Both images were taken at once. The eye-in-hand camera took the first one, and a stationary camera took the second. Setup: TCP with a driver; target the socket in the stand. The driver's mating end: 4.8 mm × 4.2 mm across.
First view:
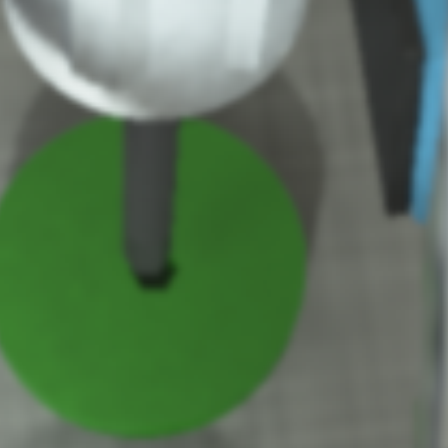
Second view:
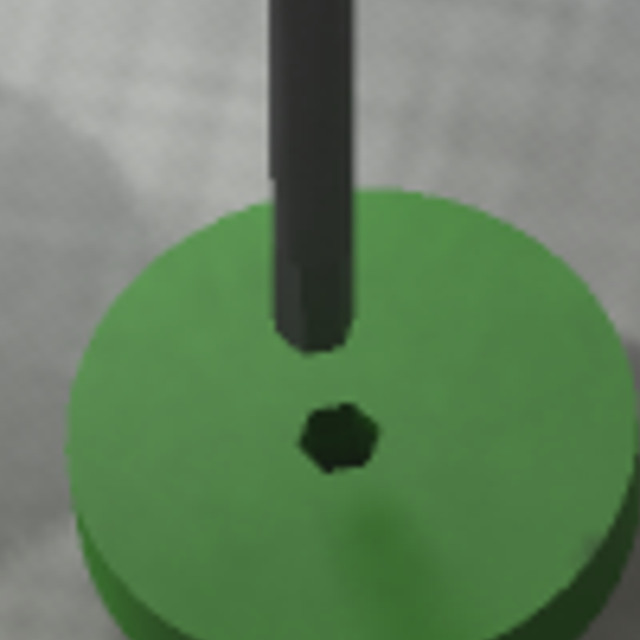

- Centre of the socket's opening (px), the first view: [154, 269]
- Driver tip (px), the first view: [146, 253]
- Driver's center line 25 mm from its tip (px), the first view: [150, 165]
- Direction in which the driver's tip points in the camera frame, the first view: [-0.11, 0.44, 0.89]
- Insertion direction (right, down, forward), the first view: [-0.11, 0.38, 0.92]
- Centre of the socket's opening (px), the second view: [339, 437]
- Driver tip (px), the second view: [314, 324]
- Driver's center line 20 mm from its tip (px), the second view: [312, 138]
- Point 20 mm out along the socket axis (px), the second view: [316, 252]
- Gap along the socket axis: 10.5 mm
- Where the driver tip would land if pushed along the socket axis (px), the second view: [326, 421]
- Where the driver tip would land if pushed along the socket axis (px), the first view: [145, 279]
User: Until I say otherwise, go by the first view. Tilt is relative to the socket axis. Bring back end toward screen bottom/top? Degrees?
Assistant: Toward screen bottom, 3.8°
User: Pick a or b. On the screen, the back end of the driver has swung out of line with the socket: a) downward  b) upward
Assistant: b
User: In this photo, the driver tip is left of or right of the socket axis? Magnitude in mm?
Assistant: Left, 0.8 mm
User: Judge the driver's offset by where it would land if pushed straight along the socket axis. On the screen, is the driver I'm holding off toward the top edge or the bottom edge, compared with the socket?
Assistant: bottom
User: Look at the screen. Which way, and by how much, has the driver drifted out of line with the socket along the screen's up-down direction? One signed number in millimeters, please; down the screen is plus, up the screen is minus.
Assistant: +1.1 mm
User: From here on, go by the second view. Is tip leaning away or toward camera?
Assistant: away
